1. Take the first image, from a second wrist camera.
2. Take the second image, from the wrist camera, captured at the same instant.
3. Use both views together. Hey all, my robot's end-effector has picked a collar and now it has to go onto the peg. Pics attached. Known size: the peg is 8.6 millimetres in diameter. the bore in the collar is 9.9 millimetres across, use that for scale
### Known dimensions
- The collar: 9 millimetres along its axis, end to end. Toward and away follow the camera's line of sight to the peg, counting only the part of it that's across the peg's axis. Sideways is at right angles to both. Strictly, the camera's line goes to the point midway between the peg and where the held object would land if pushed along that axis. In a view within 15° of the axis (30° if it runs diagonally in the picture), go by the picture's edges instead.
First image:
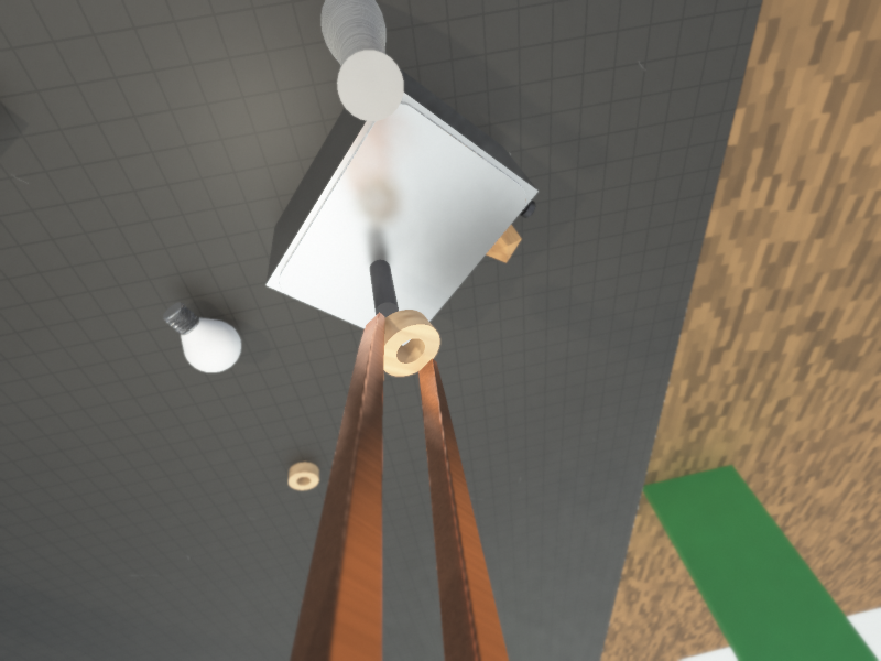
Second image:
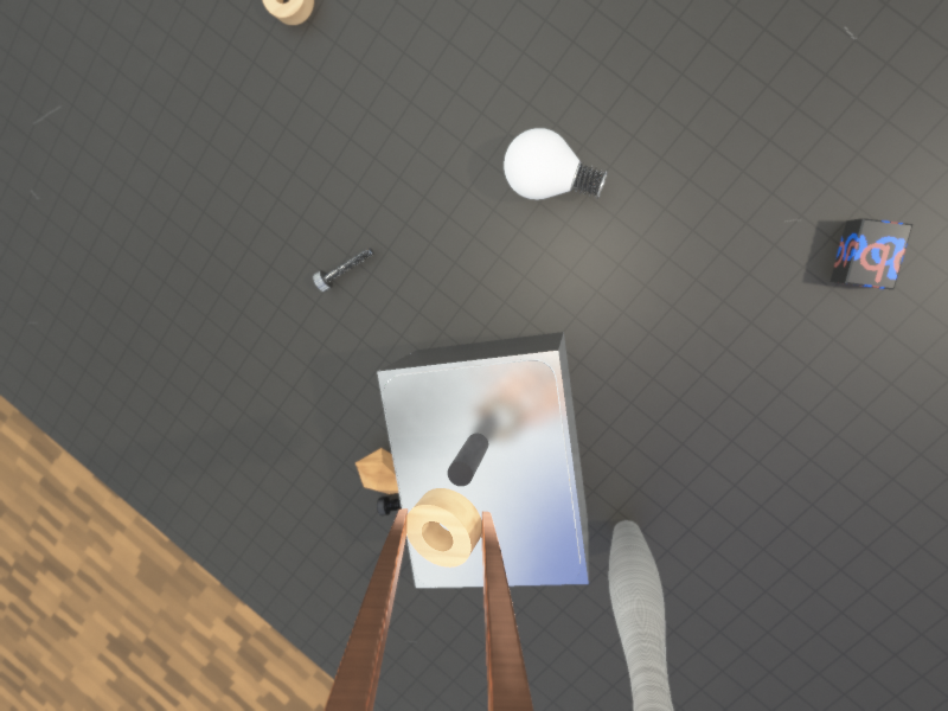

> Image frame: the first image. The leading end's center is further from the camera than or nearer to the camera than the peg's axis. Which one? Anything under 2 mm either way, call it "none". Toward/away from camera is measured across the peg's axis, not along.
nearer

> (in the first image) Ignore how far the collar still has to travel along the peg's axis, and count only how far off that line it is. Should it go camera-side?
No.

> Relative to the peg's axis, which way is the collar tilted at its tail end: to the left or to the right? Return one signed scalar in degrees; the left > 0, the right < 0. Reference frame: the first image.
-17

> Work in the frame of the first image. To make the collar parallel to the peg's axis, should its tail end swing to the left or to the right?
left
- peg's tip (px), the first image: (387, 312)
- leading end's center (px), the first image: (400, 335)
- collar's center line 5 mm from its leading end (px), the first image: (406, 344)
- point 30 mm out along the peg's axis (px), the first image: (396, 368)
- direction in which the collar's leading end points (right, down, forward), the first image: [-0.46, -0.58, 0.68]
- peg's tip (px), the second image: (460, 474)
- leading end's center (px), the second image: (450, 518)
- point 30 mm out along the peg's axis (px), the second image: (435, 516)
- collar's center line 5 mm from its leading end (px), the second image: (442, 528)
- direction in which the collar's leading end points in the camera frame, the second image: [0.40, -0.35, 0.85]
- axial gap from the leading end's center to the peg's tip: 20.0 mm
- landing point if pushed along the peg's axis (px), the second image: (465, 489)
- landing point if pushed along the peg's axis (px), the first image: (393, 300)
